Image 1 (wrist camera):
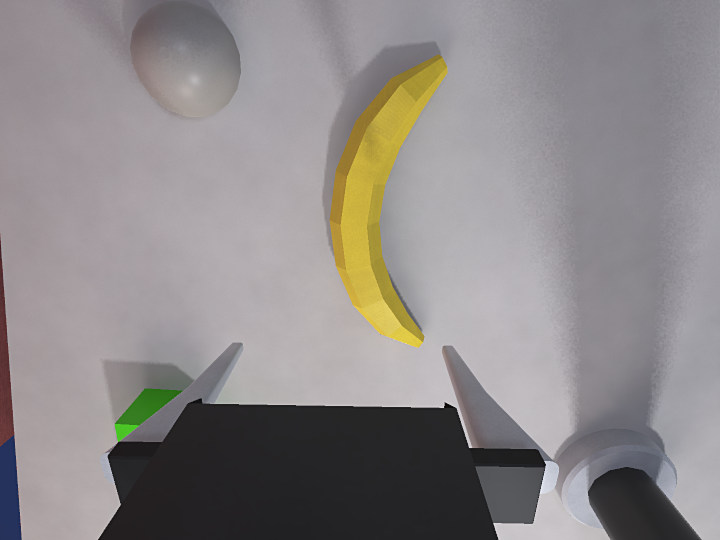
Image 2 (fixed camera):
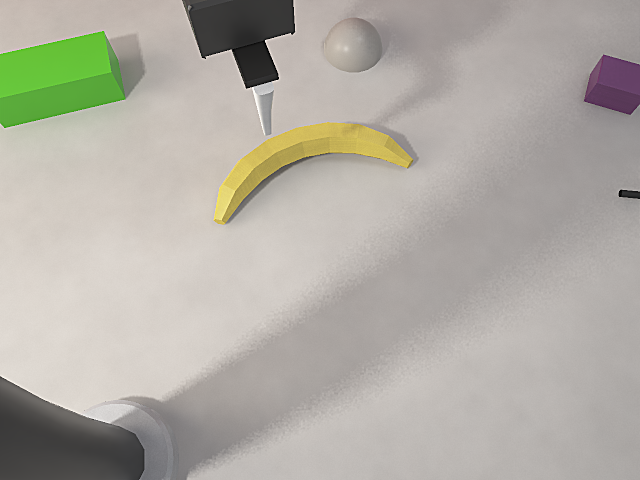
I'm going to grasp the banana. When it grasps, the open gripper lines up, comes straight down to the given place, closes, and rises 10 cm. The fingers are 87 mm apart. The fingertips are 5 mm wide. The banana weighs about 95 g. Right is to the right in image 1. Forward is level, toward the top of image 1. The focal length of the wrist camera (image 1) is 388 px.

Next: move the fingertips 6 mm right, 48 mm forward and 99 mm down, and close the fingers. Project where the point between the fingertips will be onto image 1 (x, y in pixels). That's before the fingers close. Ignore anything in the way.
(360, 199)

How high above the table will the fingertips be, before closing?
8 mm

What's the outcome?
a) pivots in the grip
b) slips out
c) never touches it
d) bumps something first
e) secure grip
e
